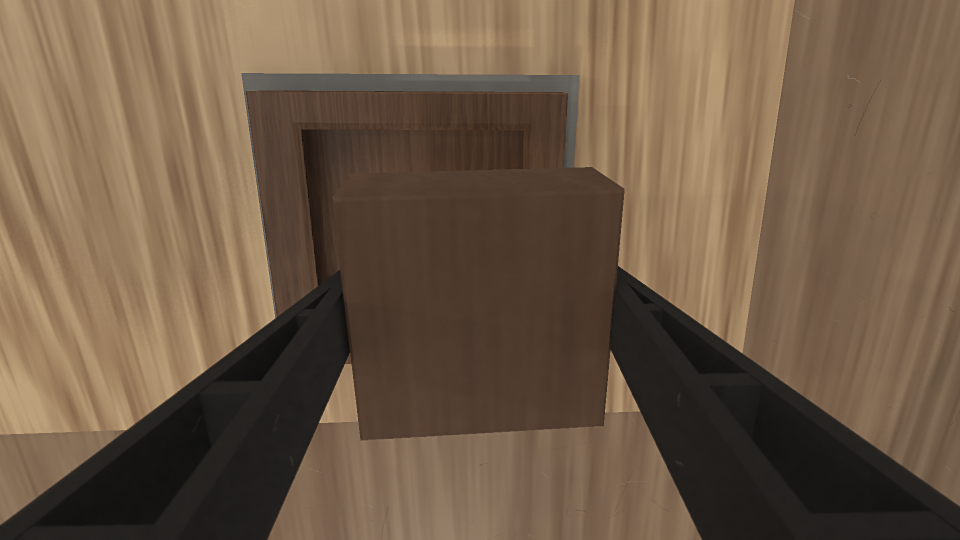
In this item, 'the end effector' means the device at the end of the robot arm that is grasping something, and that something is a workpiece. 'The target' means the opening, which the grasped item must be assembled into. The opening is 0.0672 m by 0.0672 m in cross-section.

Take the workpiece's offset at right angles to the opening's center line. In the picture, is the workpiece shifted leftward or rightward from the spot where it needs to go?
It's shifted rightward.

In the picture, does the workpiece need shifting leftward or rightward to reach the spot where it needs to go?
It needs shifting leftward.

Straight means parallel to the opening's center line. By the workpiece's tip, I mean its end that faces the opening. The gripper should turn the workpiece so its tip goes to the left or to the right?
So the tip goes to the right.

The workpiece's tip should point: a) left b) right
b

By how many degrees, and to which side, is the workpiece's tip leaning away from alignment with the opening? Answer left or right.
4 degrees, left
